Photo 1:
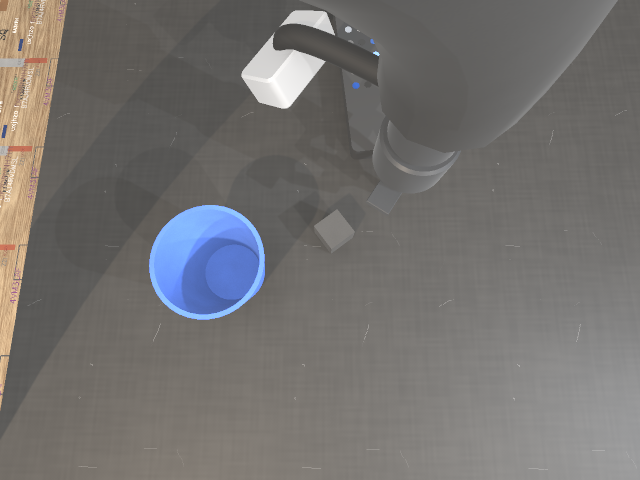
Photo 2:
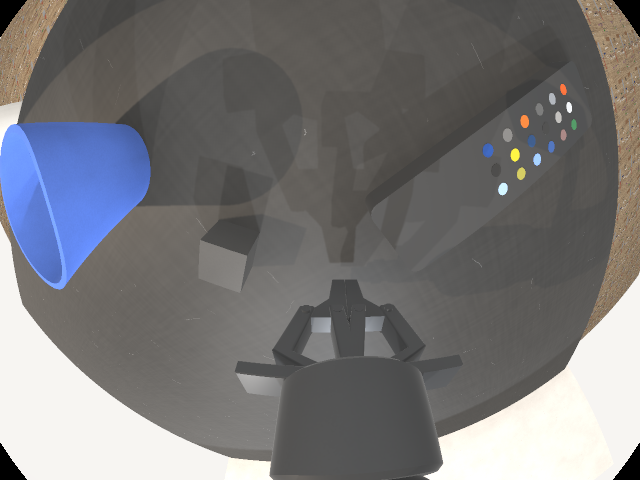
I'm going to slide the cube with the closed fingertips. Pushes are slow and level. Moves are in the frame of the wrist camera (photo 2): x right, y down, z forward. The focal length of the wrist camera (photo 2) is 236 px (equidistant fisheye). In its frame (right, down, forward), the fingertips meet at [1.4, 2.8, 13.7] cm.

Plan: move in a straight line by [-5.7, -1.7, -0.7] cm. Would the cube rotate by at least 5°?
No
